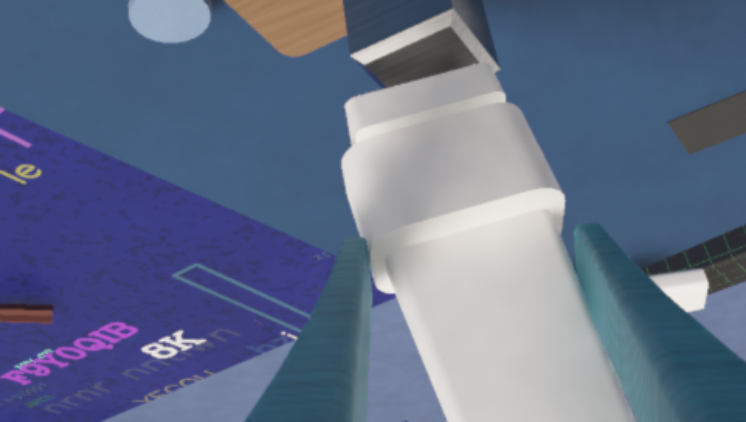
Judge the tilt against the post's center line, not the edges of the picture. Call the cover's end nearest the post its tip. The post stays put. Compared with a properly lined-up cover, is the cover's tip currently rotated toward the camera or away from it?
The tip is rotated 2° away from the camera.
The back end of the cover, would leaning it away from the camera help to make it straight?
Yes
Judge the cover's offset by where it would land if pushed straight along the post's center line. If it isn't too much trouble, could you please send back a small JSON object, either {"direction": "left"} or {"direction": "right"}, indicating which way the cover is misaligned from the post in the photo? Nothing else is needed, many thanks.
{"direction": "left"}
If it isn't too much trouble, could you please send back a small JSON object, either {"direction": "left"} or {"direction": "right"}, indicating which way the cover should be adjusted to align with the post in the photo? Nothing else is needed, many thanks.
{"direction": "right"}
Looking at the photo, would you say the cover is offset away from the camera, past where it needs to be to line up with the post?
Yes
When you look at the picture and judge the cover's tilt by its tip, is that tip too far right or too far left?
The tip is too far left.
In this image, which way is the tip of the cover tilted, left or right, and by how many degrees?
Left, 9 degrees
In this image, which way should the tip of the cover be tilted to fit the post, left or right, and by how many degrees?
Right, 9 degrees
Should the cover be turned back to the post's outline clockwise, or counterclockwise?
counterclockwise
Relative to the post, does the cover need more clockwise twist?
No.
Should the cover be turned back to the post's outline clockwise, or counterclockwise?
counterclockwise
